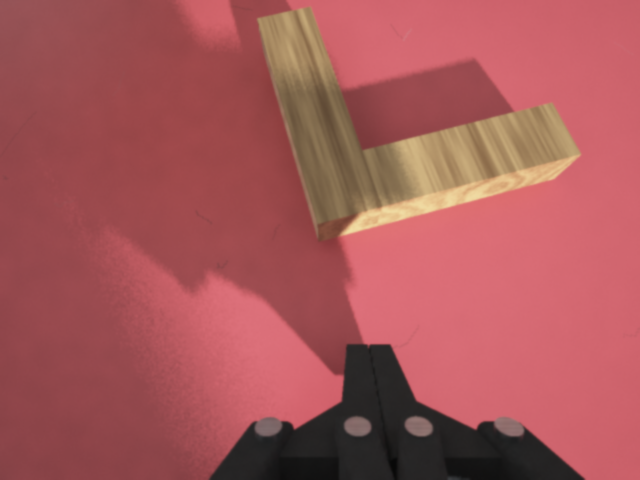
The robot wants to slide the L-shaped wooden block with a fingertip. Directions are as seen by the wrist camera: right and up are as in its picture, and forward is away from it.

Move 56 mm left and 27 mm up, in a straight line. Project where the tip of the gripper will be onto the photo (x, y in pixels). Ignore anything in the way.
(145, 262)

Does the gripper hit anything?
No

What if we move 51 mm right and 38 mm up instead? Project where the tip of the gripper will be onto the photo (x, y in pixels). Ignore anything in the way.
(573, 218)

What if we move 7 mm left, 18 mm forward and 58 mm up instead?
(337, 155)
